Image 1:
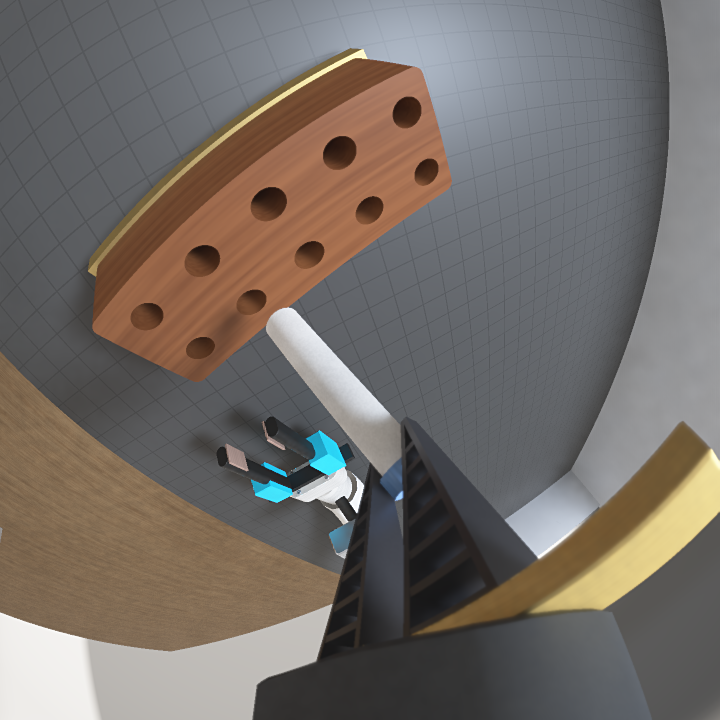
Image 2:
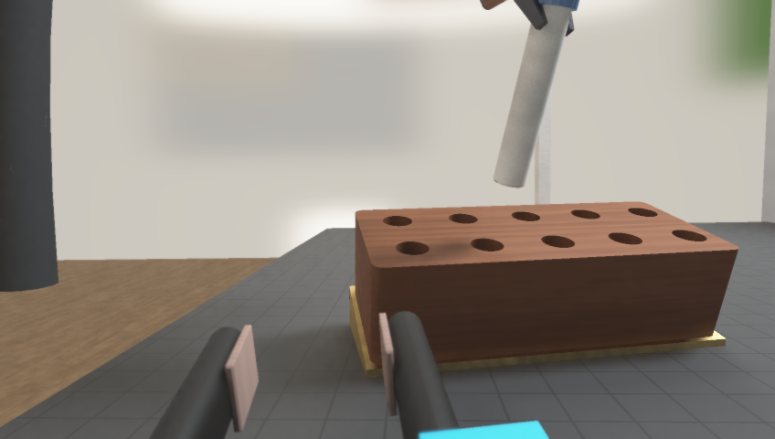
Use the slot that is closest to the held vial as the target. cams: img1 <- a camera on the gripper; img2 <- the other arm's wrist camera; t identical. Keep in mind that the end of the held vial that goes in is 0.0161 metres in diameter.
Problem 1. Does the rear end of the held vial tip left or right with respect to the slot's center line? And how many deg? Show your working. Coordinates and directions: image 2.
Leading end at [508, 183]
50 mm back along its center line: [534, 81]
If it were straight, that would be at [520, 79]
The difference has a component of 14.5 px right
At about 2.21 px/mm, that's 14.5 / 2.21 = 6.6 mm
Its rear end leans asin(6.6 / 50) = 8° that way, so its leading end points left
Answer: 8° right

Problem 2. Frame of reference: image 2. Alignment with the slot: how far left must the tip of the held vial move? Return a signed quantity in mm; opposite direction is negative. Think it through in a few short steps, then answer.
Leading end at [508, 183], slot at [487, 244]
Gap along the axis ≈ 30.4 mm
Pushed straight in, it lands at [501, 239]
Its miss has a component of 14.1 px right
Scale that way ≈ 1.98 px/mm
Offset = 14.1 / 1.98 = 7.1 mm
Answer: 7.1

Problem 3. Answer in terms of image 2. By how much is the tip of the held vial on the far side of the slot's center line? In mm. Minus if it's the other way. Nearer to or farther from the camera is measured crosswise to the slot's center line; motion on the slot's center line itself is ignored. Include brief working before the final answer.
Image 2: leading end at [508, 183], slot at [487, 244]
Image 1: leading end at [281, 321], slot at [251, 302]
Let g be the gap along the axis, d the offset away from image 2's camera, and s the offset to the right in image 2
s ≈ 7.1 mm
In image 2 it looks 31.9 mm out along the axis: 0.93 g + 0.38 d - 0.01 s = 31.9
In image 1 it looks 13.6 mm out along the axis: 0.67 g - 0.74 d + 0.07 s = 13.6
Solving: g = 30.4 mm, d = 9.8 mm
Answer: 9.8
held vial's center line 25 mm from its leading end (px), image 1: [310, 356]
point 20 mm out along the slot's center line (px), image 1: [263, 327]
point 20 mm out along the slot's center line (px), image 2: [490, 207]
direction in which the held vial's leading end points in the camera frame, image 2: [-0.16, 0.93, 0.34]
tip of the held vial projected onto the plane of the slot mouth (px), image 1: [260, 283]
